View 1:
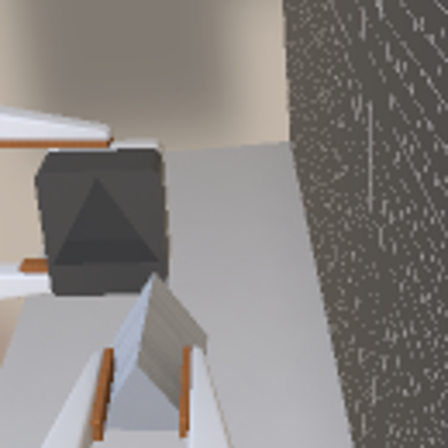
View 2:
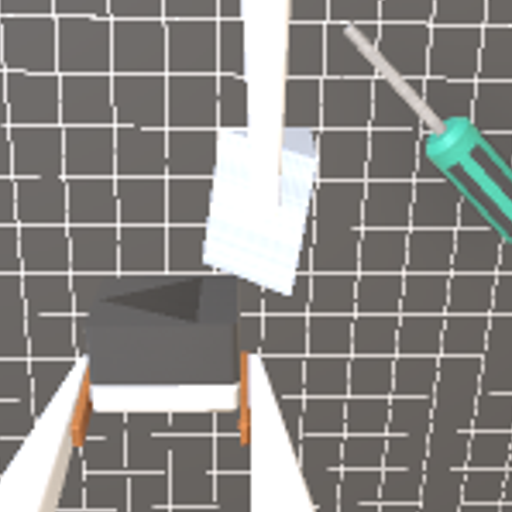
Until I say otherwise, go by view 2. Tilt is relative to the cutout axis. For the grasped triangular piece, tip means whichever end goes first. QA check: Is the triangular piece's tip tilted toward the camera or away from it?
The tip is tilted 5° away from the camera.
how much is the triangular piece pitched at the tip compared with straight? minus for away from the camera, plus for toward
-5°
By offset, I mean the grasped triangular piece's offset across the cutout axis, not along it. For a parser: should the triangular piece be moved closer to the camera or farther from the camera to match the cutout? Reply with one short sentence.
It should be moved closer to the camera.
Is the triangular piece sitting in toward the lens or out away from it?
out
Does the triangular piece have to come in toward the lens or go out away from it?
in
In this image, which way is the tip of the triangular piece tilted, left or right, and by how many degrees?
Left, 9 degrees
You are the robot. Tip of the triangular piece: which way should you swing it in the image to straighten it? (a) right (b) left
a
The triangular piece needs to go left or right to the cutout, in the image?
Left
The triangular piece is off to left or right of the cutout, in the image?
Right
